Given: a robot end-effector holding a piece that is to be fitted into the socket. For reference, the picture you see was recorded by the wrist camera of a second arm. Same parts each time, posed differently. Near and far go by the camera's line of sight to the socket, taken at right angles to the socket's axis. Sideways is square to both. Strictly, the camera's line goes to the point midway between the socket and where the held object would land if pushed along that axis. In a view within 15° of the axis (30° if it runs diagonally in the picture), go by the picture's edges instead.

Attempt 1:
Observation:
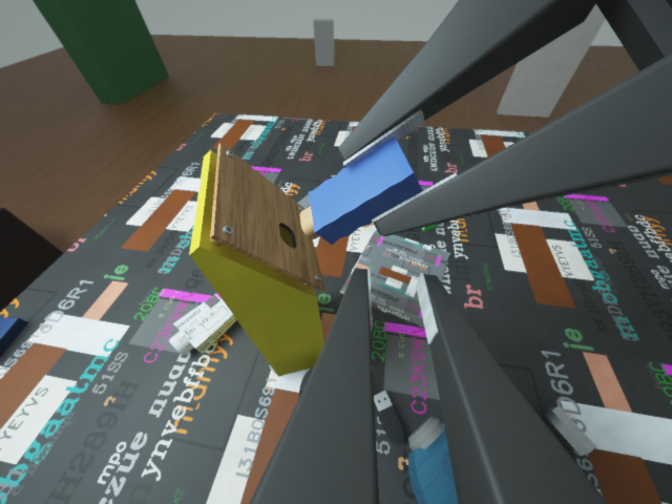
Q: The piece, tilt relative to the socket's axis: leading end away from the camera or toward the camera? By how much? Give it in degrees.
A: away, 3 deg
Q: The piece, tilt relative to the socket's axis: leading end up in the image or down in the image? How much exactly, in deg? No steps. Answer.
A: up, 5 deg
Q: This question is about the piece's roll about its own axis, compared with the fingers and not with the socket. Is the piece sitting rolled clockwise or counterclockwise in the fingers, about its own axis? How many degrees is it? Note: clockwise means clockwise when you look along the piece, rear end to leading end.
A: clockwise, 31 deg

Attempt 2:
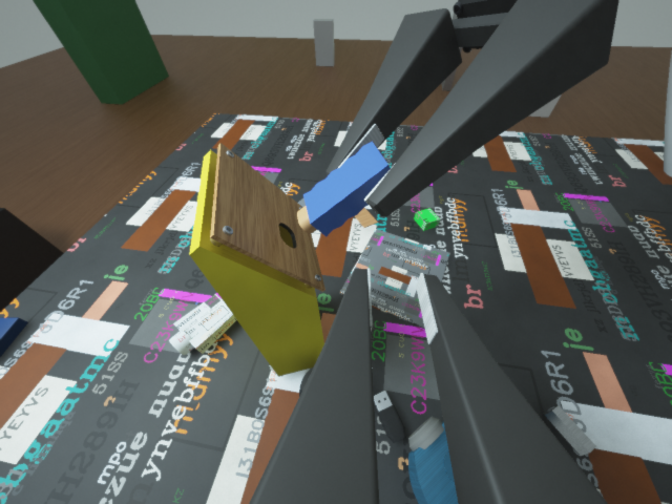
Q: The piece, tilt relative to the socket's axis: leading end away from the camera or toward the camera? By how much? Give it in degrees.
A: toward, 1 deg
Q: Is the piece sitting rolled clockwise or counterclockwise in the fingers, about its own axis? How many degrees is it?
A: clockwise, 2 deg

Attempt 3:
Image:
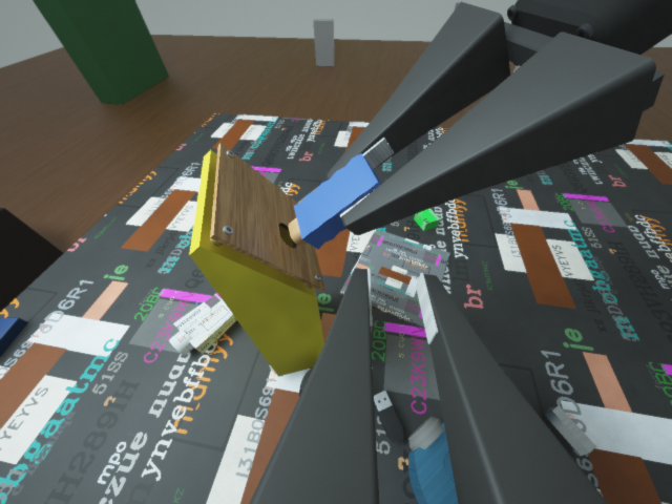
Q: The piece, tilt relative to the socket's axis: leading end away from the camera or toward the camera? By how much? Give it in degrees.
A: 0 deg
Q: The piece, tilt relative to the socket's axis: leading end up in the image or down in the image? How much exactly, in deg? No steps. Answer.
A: 0 deg
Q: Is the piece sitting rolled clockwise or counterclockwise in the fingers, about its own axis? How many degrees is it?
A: counterclockwise, 2 deg

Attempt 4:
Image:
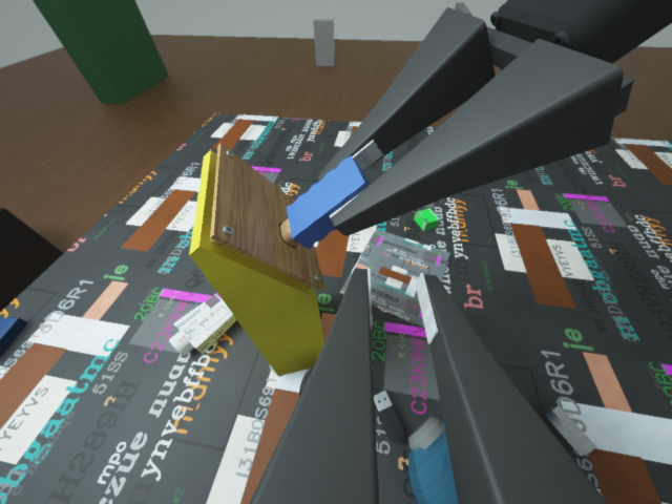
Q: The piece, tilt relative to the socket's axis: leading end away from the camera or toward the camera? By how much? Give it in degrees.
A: 0 deg
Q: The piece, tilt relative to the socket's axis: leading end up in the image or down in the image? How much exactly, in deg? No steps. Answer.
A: 0 deg
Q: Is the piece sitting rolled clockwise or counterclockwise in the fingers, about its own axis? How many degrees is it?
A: 0 deg

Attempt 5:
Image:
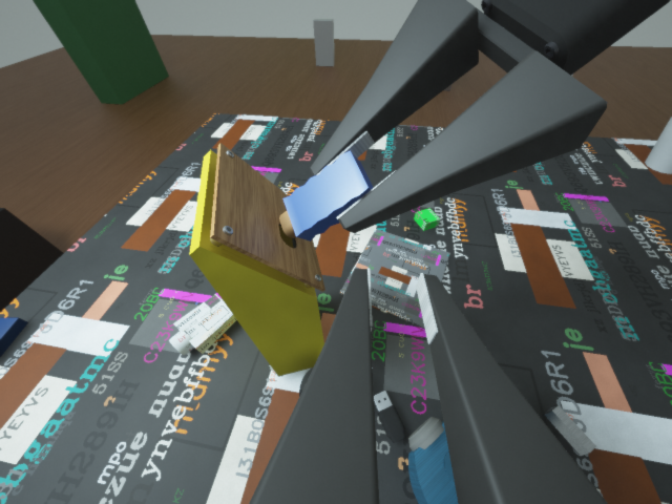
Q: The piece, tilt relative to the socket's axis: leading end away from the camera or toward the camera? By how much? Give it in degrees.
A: away, 3 deg
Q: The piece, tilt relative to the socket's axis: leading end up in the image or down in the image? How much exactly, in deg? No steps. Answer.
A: up, 3 deg
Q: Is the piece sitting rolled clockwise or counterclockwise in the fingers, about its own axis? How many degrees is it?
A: 0 deg

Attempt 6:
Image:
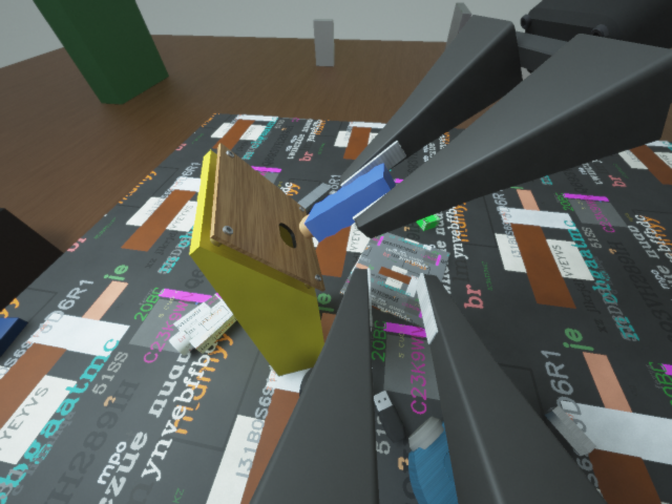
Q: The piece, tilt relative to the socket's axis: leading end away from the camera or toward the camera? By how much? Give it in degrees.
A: away, 7 deg
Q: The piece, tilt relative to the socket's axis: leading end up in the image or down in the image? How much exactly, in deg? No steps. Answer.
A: up, 6 deg
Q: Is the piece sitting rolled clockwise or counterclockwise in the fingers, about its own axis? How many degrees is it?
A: clockwise, 22 deg

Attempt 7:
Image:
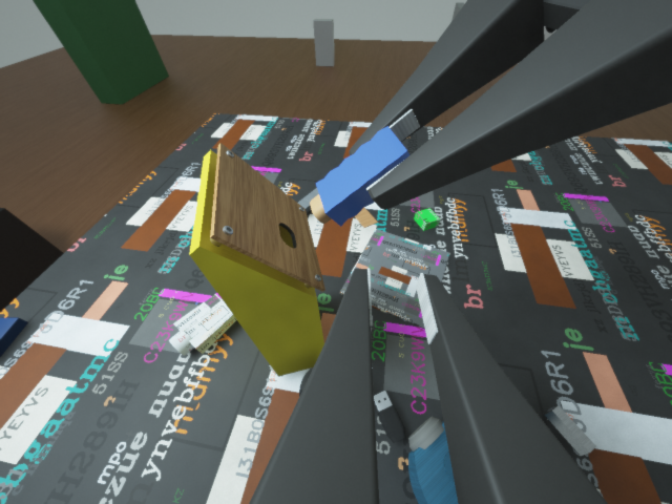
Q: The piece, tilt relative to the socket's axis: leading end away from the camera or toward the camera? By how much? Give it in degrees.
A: 0 deg
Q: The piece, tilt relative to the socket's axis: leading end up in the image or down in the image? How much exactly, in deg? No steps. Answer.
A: 0 deg
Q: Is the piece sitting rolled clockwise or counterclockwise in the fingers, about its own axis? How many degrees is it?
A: 0 deg

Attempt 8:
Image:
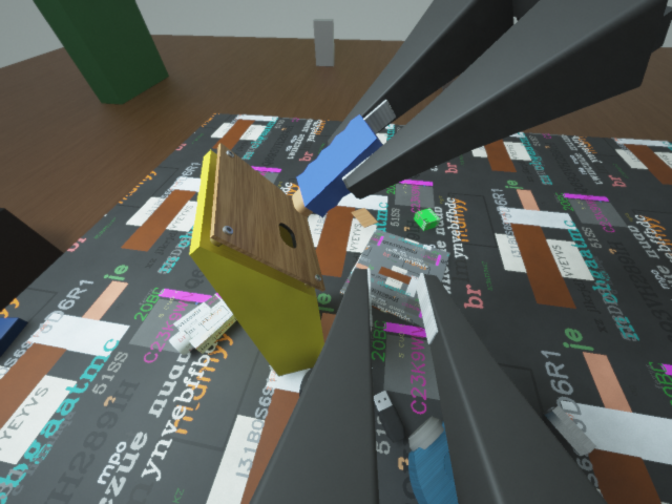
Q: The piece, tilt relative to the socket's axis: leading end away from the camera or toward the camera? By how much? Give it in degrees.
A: away, 3 deg
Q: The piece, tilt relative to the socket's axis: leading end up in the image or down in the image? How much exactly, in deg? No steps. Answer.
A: down, 4 deg
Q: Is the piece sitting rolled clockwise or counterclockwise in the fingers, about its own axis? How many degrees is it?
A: 0 deg
